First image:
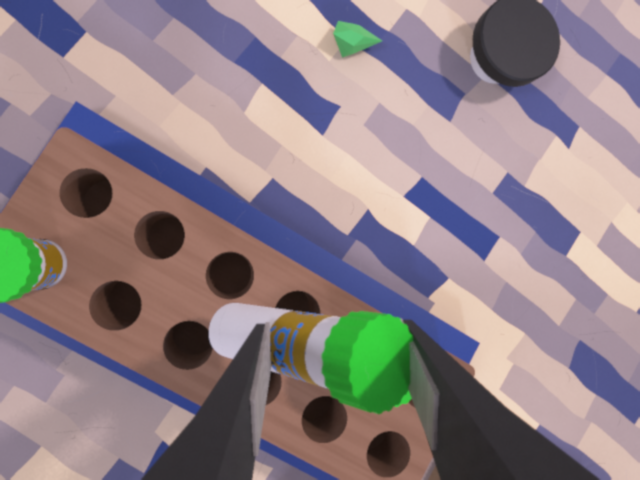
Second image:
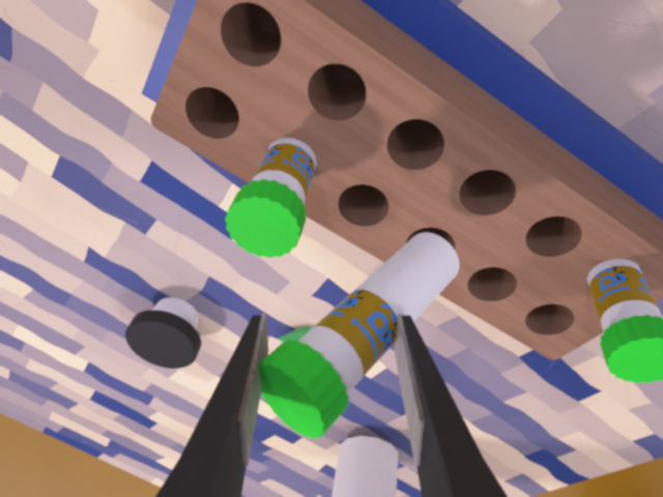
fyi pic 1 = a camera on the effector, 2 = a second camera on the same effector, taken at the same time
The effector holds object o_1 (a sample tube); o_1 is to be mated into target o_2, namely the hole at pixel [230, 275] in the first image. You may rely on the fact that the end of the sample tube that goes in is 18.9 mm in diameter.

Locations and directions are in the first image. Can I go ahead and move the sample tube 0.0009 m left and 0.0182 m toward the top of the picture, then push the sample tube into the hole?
Not yet. Swing the sample tube's back end 30° left, pivoting on its tip. Then make that move, and push it straight in.
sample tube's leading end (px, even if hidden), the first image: (231, 329)
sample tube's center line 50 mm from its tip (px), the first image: (324, 350)
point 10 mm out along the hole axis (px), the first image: (229, 276)
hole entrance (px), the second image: (430, 246)
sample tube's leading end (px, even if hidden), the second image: (434, 255)
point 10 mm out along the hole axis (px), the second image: (429, 263)
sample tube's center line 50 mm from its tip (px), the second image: (342, 346)
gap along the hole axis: 0.0267 m
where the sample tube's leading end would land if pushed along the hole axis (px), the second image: (434, 209)
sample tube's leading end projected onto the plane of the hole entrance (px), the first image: (231, 320)
